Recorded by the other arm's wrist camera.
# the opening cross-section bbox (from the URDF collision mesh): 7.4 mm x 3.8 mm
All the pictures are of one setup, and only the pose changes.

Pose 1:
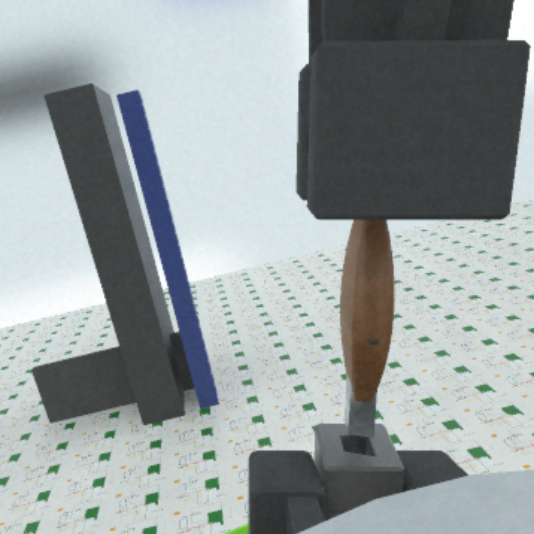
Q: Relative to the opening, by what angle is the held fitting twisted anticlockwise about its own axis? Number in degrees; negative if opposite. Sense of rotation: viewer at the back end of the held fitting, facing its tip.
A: 0.0
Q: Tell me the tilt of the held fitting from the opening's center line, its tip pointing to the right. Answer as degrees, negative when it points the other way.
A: 0.0
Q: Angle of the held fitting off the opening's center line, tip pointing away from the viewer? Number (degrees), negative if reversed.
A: 0.0
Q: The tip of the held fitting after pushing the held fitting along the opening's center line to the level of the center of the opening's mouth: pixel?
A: (357, 443)

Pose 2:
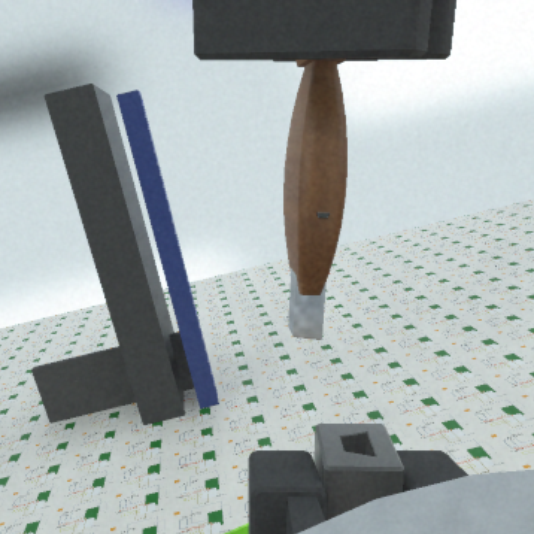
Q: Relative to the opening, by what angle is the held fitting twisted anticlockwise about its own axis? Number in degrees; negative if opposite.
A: 5.1
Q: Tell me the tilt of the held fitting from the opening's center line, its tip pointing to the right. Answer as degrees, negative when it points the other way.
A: -1.7
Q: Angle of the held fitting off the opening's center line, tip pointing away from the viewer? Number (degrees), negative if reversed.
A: -0.4
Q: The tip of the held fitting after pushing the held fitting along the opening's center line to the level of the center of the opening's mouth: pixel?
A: (299, 467)

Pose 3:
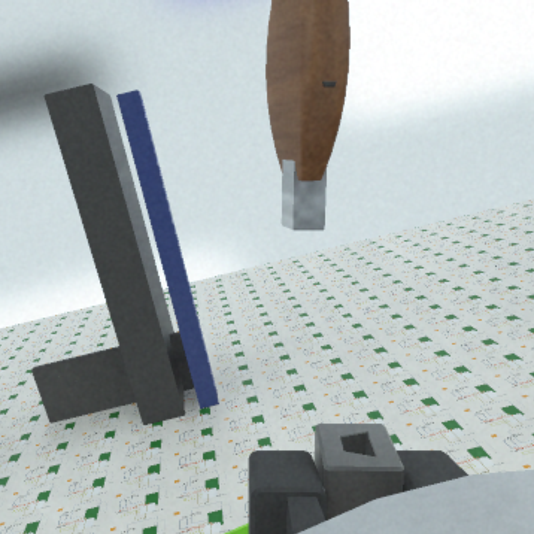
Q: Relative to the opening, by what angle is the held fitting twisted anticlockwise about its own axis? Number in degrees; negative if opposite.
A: 16.1
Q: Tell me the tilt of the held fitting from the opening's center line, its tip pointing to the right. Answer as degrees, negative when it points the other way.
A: 0.0
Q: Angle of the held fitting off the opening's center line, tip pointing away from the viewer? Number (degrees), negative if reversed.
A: 0.0
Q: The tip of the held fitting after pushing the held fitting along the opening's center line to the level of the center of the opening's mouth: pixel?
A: (294, 467)

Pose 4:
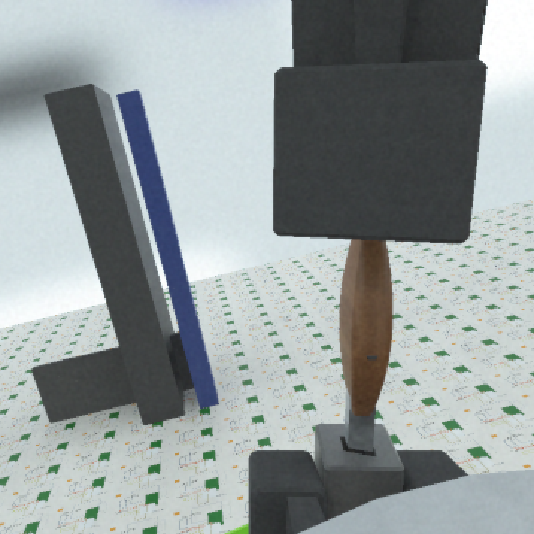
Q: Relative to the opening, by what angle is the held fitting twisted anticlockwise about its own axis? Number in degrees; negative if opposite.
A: 0.0
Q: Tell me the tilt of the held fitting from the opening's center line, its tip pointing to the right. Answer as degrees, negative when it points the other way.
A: 0.1
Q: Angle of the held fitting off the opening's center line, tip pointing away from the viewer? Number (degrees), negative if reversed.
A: 0.1
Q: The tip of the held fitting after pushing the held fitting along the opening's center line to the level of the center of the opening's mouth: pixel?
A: (357, 444)

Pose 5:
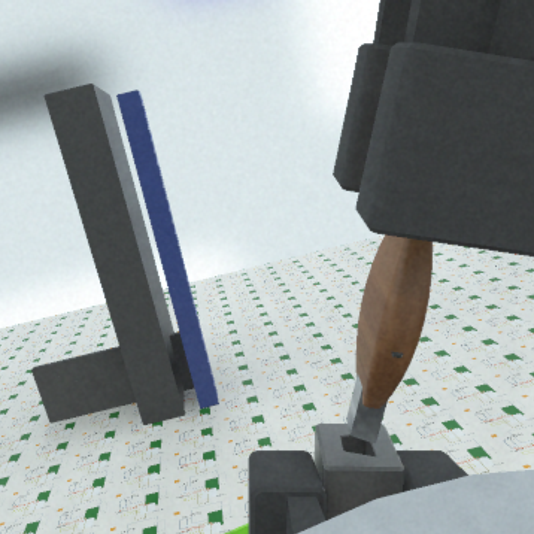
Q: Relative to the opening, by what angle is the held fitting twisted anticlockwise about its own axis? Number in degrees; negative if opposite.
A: 1.1
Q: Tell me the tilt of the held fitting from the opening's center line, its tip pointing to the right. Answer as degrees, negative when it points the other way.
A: -9.6
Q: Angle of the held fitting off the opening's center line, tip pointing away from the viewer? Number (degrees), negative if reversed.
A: 4.9
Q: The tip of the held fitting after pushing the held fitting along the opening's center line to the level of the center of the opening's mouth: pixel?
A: (358, 447)

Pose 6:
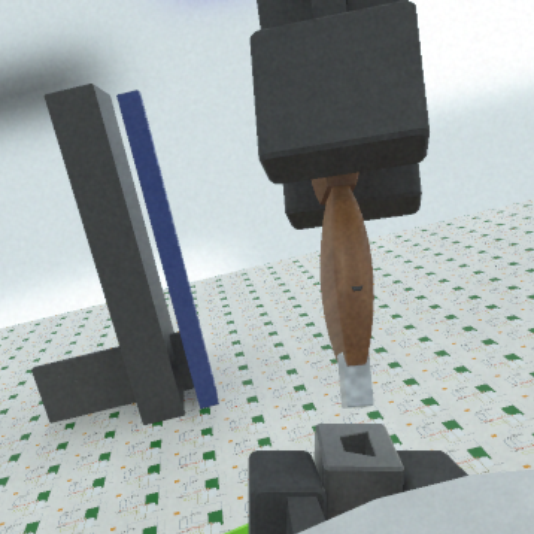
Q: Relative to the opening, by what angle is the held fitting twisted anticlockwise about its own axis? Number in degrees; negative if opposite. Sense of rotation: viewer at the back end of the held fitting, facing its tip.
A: 3.4
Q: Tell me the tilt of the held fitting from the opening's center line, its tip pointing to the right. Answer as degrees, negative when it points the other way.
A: 8.4
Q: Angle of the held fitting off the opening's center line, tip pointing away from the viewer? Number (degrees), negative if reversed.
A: -24.6
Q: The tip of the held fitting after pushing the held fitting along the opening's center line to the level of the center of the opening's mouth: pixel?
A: (354, 447)
